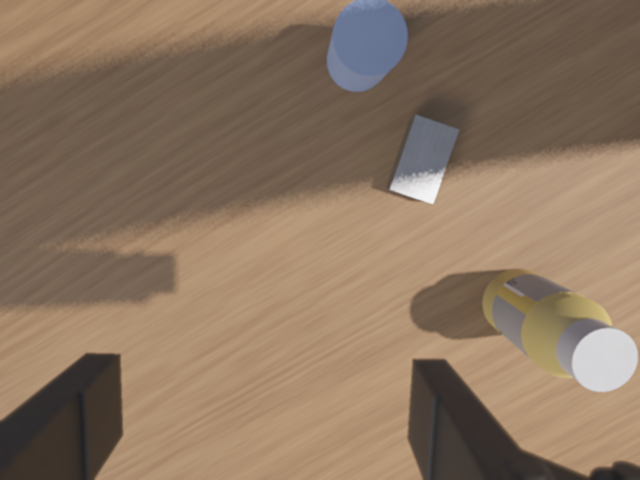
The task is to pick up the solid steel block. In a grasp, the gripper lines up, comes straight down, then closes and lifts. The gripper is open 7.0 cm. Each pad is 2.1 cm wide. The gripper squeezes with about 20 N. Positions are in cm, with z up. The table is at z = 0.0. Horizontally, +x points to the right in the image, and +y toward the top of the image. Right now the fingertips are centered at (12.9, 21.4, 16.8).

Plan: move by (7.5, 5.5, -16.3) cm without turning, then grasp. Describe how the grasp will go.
It's held firmly, and lifts cleanly.

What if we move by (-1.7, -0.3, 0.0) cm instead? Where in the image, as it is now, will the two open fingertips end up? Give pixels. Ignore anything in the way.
(51, 407) and (340, 411)

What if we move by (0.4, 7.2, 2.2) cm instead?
(76, 71) and (469, 86)

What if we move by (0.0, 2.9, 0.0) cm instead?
(114, 279) and (412, 286)
